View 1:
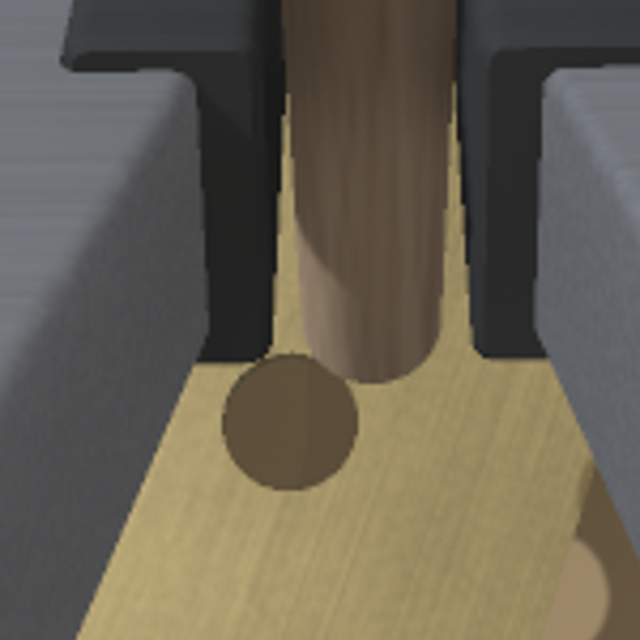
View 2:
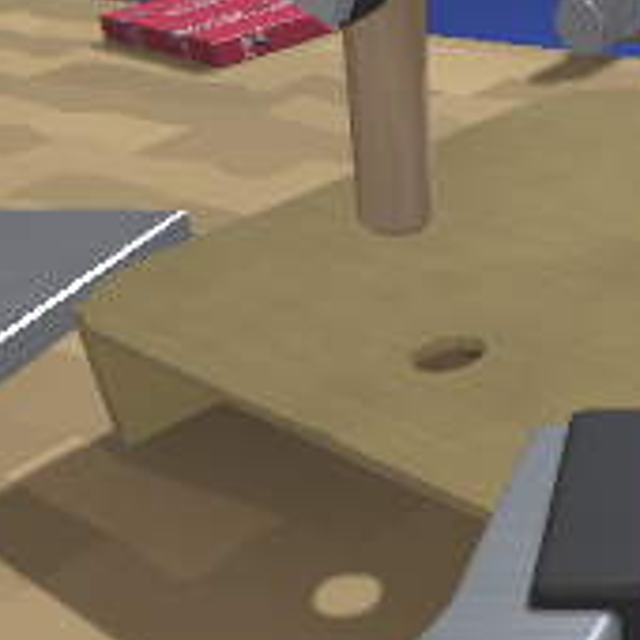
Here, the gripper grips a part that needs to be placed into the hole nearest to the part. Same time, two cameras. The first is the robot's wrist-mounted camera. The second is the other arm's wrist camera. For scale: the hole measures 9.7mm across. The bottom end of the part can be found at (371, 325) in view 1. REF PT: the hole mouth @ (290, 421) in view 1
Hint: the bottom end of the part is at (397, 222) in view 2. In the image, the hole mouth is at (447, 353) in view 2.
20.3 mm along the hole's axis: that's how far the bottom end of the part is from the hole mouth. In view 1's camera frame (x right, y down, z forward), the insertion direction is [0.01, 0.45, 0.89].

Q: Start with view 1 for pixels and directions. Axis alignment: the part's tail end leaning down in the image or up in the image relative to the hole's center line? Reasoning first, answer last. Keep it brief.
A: Lower end at (371, 325)
30 mm back along its center line: (369, 72)
If it were straight, that would be at (364, 174)
The difference has a component of 105.5 px up in the image
At about 18.72 px/mm, that's 105.5 / 18.72 = 5.6 mm
Its tail end leans asin(5.6 / 30) = 11° that way, so its lower end points down in the image
Answer: up

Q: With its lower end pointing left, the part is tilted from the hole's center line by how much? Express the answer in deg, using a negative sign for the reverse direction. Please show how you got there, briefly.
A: Lower end at (371, 325)
30 mm back along its center line: (369, 72)
If it were straight, that would be at (364, 174)
The difference has a component of 4.6 px right
At about 19.69 px/mm, that's 4.6 / 19.69 = 0.2 mm
Its tail end leans asin(0.2 / 30) = 0° that way
Answer: 0

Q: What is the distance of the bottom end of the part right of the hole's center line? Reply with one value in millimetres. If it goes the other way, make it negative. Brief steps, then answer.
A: Lower end at (371, 325), hole at (290, 421)
Gap along the axis ≈ 20.3 mm
Pushed straight in, it lands at (375, 398)
Its miss has a component of 84.8 px right
Scale that way ≈ 14.14 px/mm
Offset = 84.8 / 14.14 = 6.0 mm
Answer: 6.0

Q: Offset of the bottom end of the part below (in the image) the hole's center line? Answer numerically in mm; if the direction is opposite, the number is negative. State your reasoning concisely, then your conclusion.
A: Lower end at (371, 325), hole at (290, 421)
Gap along the axis ≈ 20.3 mm
Pushed straight in, it lands at (375, 398)
Its miss has a component of 22.7 px up in the image
Scale that way ≈ 14.3 px/mm
Offset = 22.7 / 14.3 = 1.6 mm
Answer: -1.6

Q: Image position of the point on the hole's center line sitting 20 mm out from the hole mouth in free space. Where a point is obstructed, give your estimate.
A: (275, 352)

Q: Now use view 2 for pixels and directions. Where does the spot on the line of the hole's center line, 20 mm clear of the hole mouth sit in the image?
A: (413, 204)

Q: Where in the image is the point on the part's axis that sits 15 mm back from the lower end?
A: (388, 98)

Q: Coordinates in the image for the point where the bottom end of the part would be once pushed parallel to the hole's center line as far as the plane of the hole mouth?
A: (434, 377)

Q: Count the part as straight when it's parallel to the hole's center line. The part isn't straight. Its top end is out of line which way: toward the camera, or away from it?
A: toward
